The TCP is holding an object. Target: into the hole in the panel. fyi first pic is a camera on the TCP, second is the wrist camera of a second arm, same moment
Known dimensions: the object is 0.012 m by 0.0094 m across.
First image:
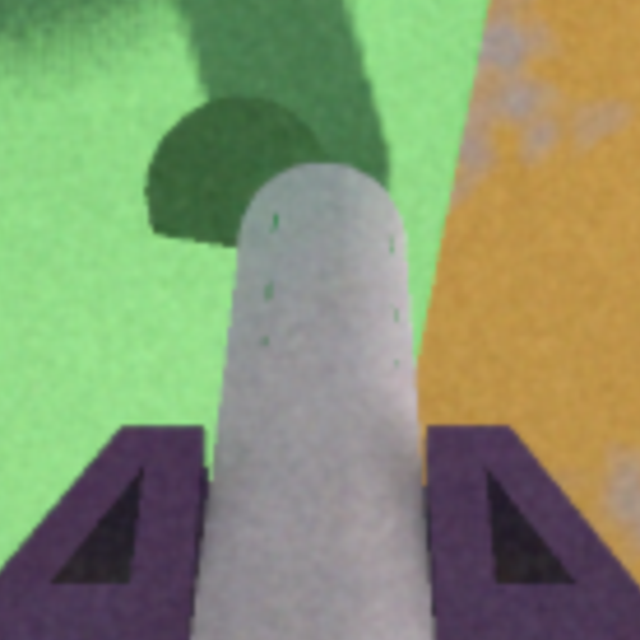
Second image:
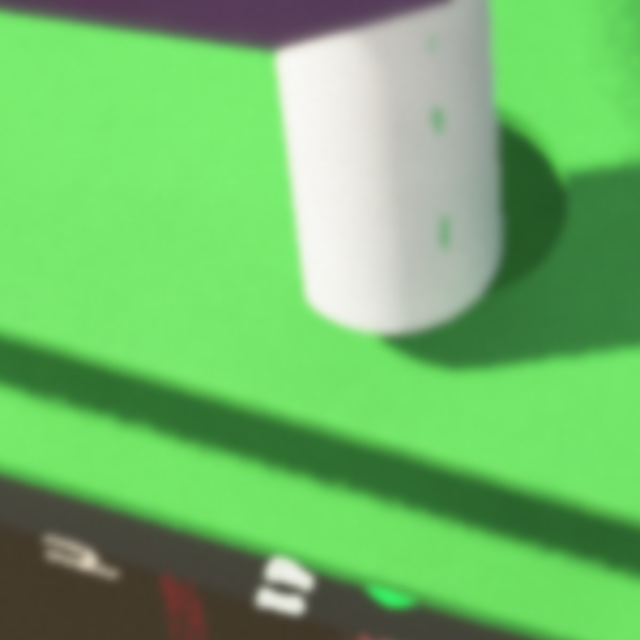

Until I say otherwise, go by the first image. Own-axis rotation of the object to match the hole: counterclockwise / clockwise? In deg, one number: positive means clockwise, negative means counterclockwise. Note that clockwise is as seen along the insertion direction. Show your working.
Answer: Across its tip, its midline runs from (240, 229) to (403, 259)
Matched to the hole, that would run from (241, 228) to (403, 261)
So it's rolled about 1° counterclockwise
Answer: 1

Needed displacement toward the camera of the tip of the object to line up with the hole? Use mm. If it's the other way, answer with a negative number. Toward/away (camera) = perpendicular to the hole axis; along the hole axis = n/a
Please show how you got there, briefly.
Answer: The first image: tip at (322, 244), hole at (237, 189)
The second image: tip at (394, 243), hole at (452, 195)
Let g be the gap along the axis, d the offset away from the first image's camera, and s the offset to the right in the first image
s ≈ 5.3 mm
In the first image it looks 4.6 mm out along the axis: 0.36 g + 0.93 d - 0.05 s = 4.6
In the second image it looks -2.7 mm out along the axis: 0.52 g - 0.07 d - 0.85 s = -2.7
Solving: g = 4.0 mm, d = 3.7 mm
Answer: 3.7

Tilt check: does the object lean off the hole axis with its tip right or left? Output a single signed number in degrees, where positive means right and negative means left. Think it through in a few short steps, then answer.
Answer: Tip at (322, 244)
30 mm back along its center line: (316, 500)
If it were straight, that would be at (373, 469)
The difference has a component of 62.3 px left
At about 18.15 px/mm, that's 62.3 / 18.15 = 3.4 mm
Its rear end leans asin(3.4 / 30) = 7° that way, so its tip points right
Answer: 7

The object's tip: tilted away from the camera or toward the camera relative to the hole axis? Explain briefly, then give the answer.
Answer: Tip at (322, 244)
30 mm back along its center line: (316, 500)
If it were straight, that would be at (373, 469)
The difference has a component of 18.5 px away from the camera
At about 17.97 px/mm, that's 18.5 / 17.97 = 1.0 mm
Its rear end leans asin(1.0 / 30) = 2° that way, so its tip points toward the camera
Answer: toward
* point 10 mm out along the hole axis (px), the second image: (452, 100)
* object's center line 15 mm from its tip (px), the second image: (379, 68)
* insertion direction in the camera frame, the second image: [0.00, 0.64, 0.77]
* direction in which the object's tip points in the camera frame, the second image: [0.04, 0.72, 0.69]
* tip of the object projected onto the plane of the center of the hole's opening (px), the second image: (395, 278)
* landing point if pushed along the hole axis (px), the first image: (317, 222)

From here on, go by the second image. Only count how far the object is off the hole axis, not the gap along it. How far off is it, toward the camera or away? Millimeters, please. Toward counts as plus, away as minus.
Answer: +5.5 mm

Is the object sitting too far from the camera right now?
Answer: No

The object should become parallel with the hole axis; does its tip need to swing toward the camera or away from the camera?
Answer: away
